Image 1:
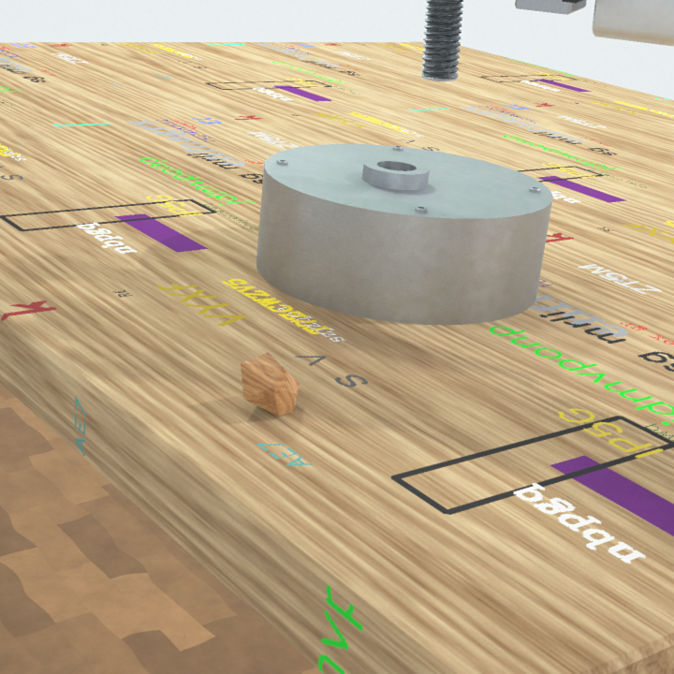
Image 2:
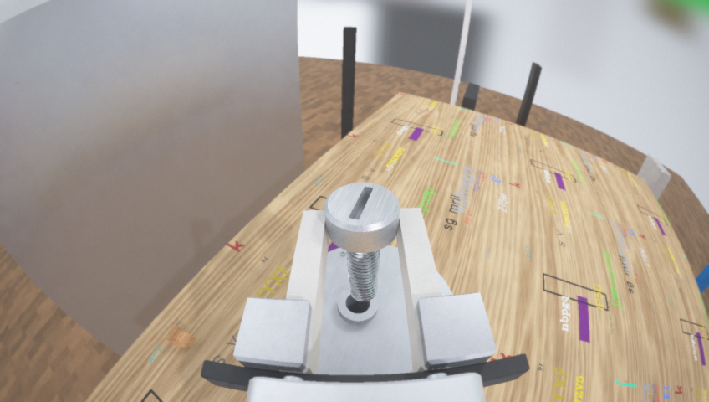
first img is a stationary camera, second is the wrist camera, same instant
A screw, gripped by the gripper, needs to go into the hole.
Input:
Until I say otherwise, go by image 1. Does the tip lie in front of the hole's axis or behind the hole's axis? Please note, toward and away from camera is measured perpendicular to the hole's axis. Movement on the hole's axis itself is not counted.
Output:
In front
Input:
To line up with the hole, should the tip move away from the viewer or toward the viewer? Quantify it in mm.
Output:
Away, 4.0 mm
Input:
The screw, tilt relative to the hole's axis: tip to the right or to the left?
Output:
Right
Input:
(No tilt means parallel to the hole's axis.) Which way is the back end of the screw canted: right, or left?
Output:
It's canted left.
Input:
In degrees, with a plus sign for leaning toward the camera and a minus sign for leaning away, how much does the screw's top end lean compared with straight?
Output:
+3.2°
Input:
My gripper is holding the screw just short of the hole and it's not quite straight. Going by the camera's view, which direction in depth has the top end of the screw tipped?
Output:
Toward the camera
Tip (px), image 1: [439, 77]
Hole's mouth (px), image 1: [396, 166]
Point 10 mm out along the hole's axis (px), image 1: [399, 143]
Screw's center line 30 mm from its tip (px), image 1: [444, 4]
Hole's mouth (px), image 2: [357, 302]
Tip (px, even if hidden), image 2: [363, 290]
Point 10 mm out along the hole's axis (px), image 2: [358, 295]
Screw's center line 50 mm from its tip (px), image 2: [362, 225]
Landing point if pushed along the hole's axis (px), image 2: [360, 320]
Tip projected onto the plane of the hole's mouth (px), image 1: [427, 171]
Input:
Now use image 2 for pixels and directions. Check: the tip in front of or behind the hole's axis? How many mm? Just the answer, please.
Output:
In front, 13.6 mm
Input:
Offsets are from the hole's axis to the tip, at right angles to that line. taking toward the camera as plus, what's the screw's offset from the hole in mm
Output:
+13.6 mm
